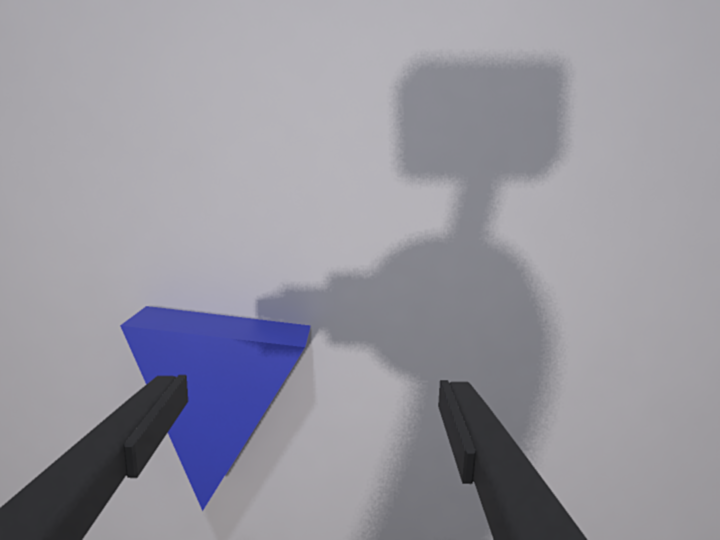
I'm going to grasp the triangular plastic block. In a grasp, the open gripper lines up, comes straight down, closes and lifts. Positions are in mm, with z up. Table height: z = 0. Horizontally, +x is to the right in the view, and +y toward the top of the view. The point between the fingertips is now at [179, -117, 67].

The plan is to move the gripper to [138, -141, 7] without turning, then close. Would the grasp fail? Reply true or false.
false
